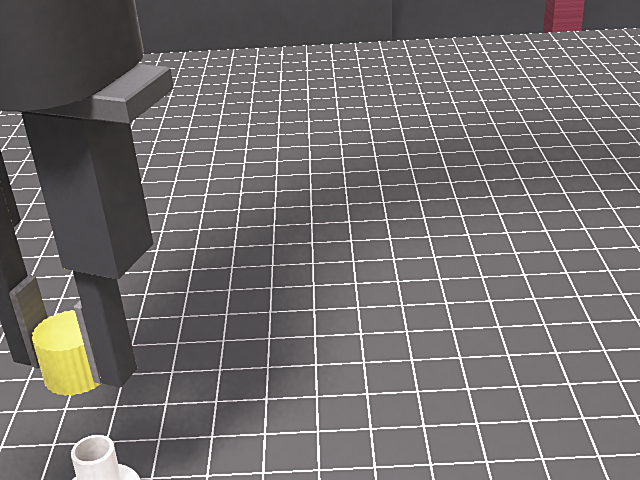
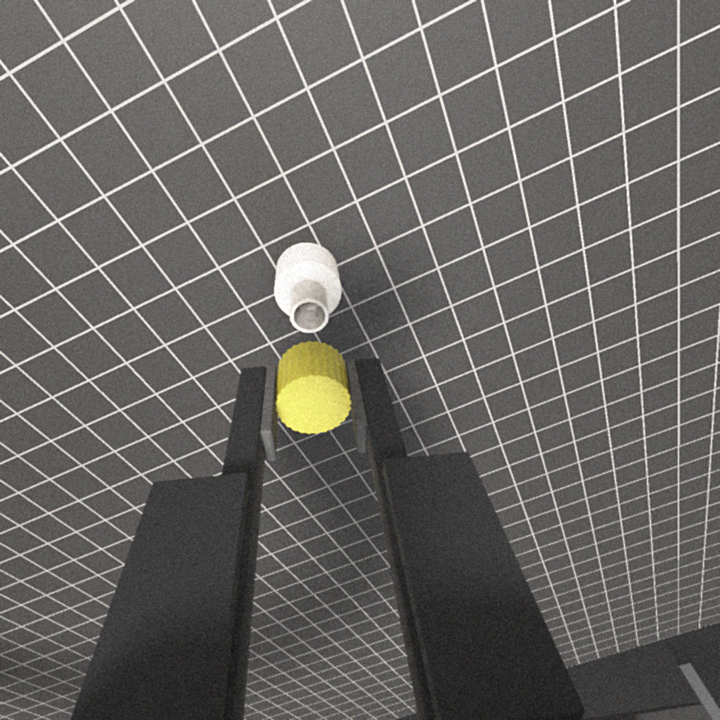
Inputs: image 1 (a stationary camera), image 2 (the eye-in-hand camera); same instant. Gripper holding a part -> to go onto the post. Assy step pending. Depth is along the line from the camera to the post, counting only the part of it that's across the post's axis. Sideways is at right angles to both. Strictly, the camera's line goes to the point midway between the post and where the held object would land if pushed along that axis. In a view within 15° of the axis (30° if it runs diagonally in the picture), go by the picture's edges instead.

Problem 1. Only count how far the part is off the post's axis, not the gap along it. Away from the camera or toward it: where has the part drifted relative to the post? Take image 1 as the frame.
Away from it
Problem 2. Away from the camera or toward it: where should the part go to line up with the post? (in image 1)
Toward it
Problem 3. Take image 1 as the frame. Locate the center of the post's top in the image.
(92, 449)
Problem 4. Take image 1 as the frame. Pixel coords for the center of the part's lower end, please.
(77, 373)
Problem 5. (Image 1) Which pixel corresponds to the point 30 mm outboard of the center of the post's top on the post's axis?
(74, 374)
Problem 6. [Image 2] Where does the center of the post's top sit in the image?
(309, 316)
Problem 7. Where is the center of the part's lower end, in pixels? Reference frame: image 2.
(312, 369)
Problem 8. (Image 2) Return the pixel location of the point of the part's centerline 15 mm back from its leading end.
(313, 402)
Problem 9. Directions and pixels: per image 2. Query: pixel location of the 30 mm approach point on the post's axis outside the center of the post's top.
(311, 367)
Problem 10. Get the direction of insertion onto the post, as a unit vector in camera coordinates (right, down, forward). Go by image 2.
[-0.12, -0.57, 0.81]
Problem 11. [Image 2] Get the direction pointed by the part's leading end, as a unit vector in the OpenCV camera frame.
[-0.12, -0.56, 0.82]
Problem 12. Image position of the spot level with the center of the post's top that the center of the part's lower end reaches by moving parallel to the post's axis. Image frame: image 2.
(309, 319)
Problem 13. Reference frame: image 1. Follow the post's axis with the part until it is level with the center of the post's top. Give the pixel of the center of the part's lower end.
(94, 446)
